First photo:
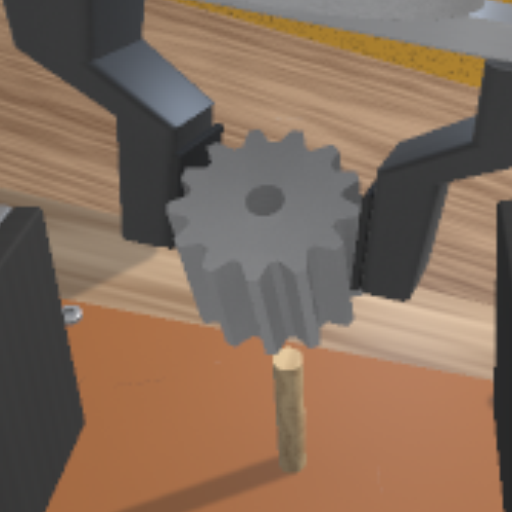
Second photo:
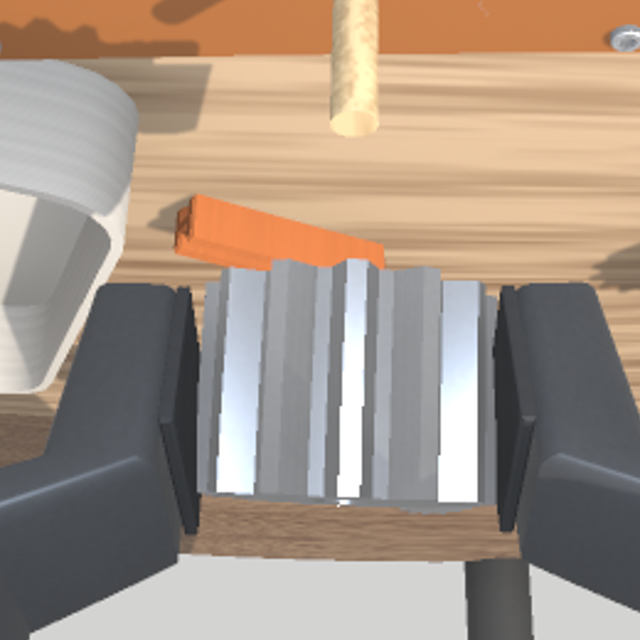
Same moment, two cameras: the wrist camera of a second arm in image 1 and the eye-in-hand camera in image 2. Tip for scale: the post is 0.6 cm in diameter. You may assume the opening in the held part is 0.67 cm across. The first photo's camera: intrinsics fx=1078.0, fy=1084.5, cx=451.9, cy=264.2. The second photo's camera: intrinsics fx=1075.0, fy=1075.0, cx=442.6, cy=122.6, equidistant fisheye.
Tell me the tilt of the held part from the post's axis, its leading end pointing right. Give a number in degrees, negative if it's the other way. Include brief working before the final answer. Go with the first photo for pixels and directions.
Leading end at (282, 279)
20 mm back along its center line: (267, 211)
If it were straight, that would be at (278, 198)
The difference has a component of 11.5 px left
At about 5.89 px/mm, that's 11.5 / 5.89 = 2.0 mm
Its tail end leans asin(2.0 / 20) = 6° that way, so its leading end points right
Answer: 6
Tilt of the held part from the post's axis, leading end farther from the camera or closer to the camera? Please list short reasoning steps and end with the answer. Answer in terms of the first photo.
Leading end at (282, 279)
20 mm back along its center line: (267, 211)
If it were straight, that would be at (278, 198)
The difference has a component of 11.6 px closer to the camera
At about 3.92 px/mm, that's 11.6 / 3.92 = 3.0 mm
Its tail end leans asin(3.0 / 20) = 9° that way, so its leading end points farther from the camera
Answer: Farther
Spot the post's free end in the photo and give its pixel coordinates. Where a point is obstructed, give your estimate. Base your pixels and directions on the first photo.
(287, 358)
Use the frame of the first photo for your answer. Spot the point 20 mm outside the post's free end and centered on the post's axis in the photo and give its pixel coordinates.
(284, 289)
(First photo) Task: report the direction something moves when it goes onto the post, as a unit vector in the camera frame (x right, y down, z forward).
[-0.08, 0.71, 0.70]
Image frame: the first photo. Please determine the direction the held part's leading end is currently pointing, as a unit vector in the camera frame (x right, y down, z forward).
[0.00, 0.58, 0.81]
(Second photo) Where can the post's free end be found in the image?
(354, 124)
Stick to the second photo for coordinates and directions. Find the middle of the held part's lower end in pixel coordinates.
(351, 295)
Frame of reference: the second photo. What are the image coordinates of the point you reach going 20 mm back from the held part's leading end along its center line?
(344, 473)
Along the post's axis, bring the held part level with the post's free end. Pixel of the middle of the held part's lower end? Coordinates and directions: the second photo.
(352, 124)
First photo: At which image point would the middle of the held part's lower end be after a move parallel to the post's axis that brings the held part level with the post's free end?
(286, 358)
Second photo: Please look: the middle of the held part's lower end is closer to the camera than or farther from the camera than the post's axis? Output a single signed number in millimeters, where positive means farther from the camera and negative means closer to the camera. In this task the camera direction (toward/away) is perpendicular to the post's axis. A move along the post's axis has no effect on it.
0.0
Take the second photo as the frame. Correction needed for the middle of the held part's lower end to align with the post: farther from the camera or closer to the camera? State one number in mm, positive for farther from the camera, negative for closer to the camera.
0.0
